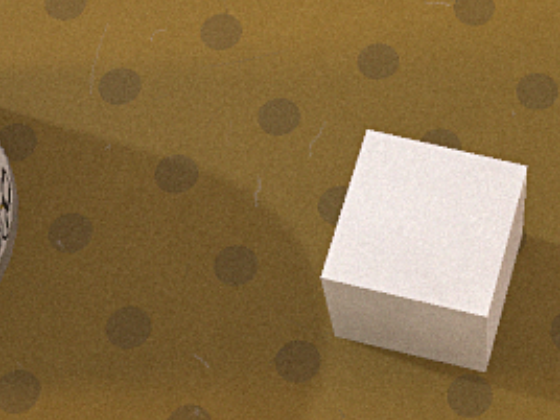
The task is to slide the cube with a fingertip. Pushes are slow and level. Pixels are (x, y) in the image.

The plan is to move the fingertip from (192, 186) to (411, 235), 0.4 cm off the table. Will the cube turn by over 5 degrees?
Yes
